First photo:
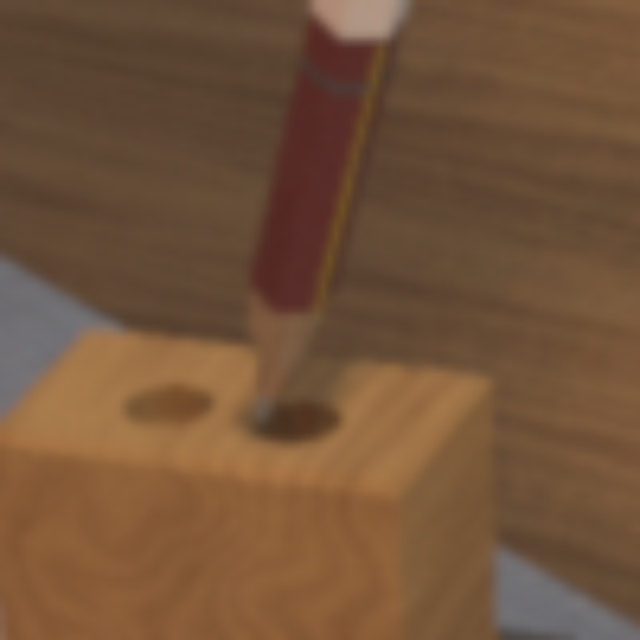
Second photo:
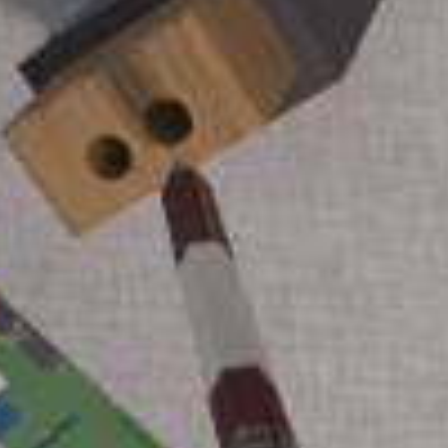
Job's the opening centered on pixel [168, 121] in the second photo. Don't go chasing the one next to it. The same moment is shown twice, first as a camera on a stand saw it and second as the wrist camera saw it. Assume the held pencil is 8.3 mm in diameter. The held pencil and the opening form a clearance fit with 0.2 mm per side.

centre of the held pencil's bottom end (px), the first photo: (260, 421)
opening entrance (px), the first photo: (296, 422)
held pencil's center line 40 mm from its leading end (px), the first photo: (342, 79)
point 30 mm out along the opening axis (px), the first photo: (280, 124)
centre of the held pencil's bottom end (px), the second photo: (177, 157)
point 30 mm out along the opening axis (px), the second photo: (116, 190)
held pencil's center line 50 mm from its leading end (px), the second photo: (208, 274)
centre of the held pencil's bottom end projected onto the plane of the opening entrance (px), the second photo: (181, 151)
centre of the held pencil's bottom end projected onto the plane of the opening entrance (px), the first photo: (261, 447)
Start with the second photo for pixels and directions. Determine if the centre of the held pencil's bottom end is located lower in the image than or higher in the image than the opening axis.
lower
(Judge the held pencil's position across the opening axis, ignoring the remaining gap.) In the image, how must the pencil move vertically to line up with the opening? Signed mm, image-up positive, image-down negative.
+5.5 mm
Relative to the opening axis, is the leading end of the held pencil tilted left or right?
left
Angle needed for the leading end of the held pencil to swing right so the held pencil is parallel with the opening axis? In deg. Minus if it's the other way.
+20
